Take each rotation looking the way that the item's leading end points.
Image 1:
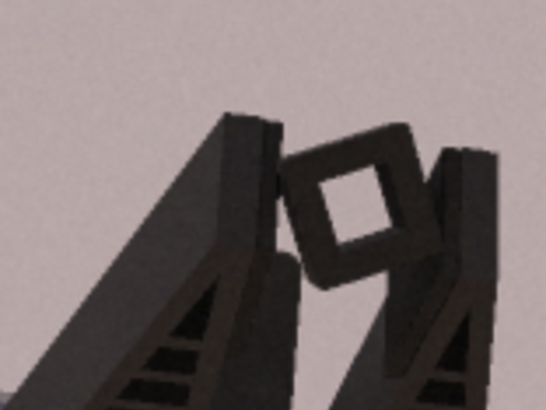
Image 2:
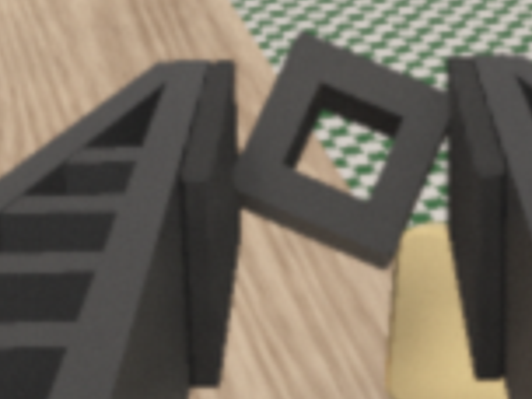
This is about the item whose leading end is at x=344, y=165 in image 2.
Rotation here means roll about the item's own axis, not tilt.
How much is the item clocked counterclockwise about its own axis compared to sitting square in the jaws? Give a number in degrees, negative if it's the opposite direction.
-25.0
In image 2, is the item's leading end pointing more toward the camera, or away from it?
away
